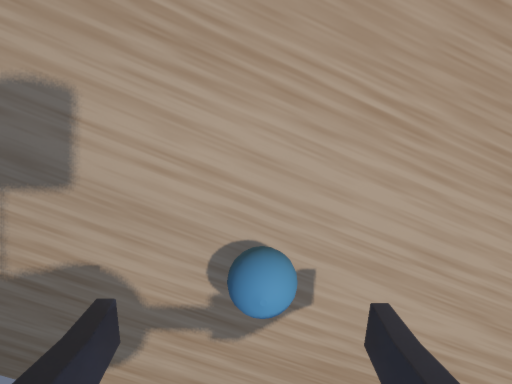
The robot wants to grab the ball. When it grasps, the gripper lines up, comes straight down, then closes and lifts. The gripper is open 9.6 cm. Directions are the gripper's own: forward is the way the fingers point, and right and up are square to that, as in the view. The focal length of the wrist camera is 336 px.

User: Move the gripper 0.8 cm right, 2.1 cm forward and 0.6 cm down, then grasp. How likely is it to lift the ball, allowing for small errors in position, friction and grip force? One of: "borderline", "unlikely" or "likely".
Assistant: likely

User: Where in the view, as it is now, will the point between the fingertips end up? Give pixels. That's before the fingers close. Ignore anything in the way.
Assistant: (261, 303)

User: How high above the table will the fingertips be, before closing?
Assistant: 1.7 cm

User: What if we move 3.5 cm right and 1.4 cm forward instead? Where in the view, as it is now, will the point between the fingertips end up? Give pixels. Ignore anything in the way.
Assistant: (327, 303)

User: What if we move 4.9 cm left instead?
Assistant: (114, 321)
